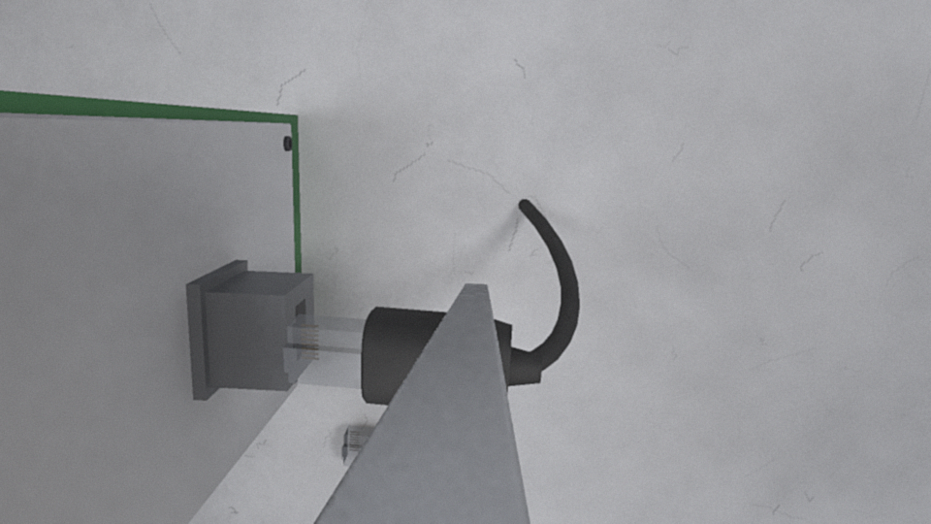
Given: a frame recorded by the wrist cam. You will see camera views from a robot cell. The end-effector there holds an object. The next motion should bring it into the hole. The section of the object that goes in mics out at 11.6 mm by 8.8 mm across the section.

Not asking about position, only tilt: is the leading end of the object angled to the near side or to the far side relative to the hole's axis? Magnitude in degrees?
far side, 1 degree
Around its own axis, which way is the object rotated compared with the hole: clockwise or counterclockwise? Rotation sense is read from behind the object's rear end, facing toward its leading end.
counterclockwise
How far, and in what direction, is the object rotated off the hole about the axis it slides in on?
4 degrees counterclockwise
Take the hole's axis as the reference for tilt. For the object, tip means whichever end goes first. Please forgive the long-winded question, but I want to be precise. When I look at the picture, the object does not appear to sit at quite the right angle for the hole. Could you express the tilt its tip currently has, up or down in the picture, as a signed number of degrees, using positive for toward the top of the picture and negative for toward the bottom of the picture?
+2°
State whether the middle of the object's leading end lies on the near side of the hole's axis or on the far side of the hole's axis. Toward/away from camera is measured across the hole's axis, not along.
near side
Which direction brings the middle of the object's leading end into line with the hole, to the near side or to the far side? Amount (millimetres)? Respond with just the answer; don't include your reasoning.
far side, 13 mm
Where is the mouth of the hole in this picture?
[301, 329]
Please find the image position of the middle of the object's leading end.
[293, 347]
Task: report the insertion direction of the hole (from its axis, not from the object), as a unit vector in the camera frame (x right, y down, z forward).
[-1.00, -0.04, 0.04]
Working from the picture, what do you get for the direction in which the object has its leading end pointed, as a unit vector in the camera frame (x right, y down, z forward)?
[-0.99, -0.07, 0.07]
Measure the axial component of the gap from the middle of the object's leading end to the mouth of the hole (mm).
3 mm
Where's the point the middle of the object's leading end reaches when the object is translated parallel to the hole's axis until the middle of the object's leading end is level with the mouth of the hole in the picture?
[279, 347]
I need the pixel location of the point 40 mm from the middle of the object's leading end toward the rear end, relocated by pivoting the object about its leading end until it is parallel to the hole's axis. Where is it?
[499, 357]
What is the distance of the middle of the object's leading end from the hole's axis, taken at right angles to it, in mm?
13 mm
